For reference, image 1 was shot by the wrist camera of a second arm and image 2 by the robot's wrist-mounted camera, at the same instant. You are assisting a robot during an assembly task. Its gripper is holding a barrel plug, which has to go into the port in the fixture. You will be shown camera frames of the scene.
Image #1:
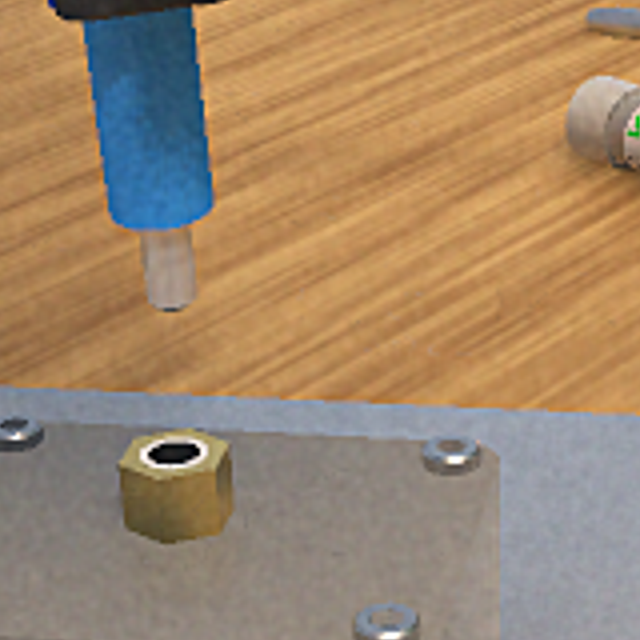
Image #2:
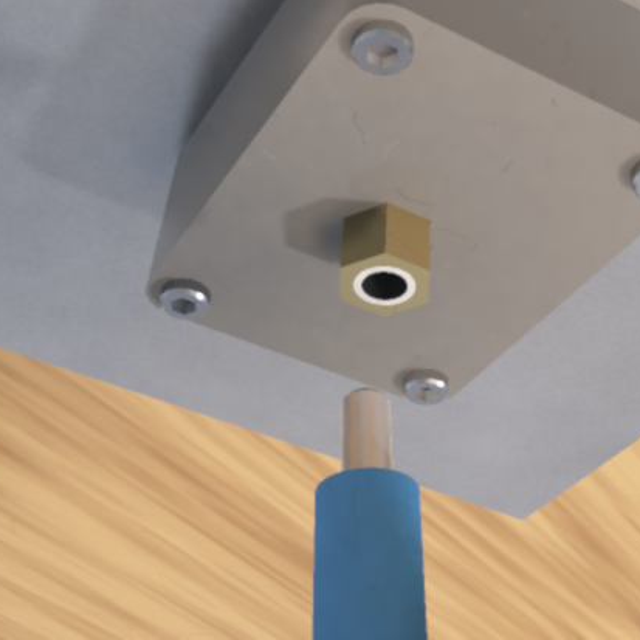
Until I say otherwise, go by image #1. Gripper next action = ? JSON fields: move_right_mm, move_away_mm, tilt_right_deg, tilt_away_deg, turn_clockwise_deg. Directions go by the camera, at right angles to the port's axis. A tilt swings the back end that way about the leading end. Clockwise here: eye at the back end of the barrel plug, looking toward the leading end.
{"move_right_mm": -1.5, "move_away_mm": -1.9, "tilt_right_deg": 2, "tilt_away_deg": 4, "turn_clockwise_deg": 0}
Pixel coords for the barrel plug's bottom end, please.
(173, 303)
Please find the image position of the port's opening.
(174, 453)
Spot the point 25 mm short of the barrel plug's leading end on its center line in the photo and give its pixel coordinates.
(145, 77)
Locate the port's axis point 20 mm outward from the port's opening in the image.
(157, 282)
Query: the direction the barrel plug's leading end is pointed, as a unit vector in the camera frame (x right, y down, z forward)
[0.09, 0.79, 0.60]
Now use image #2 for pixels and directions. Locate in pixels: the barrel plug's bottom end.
(365, 396)
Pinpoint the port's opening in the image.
(384, 285)
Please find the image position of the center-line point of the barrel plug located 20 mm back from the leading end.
(368, 580)
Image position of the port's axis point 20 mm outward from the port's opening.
(378, 432)
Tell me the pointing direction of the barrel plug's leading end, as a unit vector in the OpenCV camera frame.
[-0.04, -0.68, 0.73]
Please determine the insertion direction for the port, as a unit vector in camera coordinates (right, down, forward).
[0.03, -0.65, 0.76]
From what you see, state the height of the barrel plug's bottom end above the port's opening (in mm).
16.8 mm
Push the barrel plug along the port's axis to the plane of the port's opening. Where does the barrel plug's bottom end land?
(372, 276)
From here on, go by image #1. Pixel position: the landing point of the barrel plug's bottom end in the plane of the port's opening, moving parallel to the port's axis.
(186, 444)
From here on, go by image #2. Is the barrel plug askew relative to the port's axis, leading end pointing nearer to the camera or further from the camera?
nearer
